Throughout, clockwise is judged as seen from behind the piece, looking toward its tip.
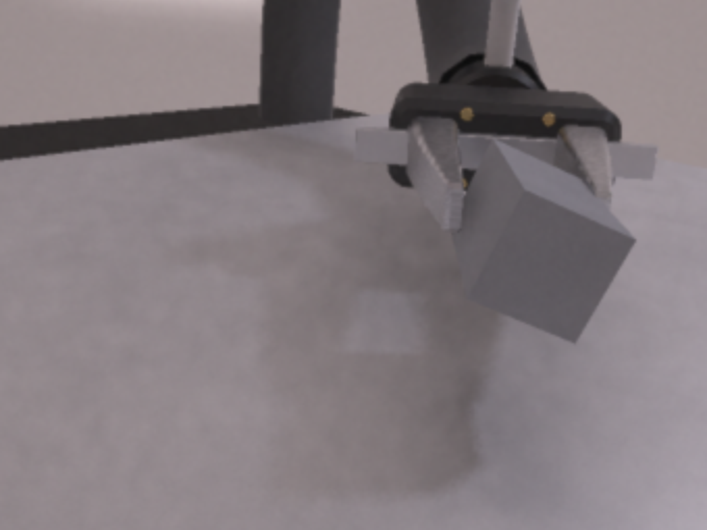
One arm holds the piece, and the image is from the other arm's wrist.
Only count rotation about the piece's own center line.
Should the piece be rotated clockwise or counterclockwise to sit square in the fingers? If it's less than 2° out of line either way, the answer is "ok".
clockwise
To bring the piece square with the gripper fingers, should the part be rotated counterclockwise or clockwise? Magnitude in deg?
clockwise, 22°
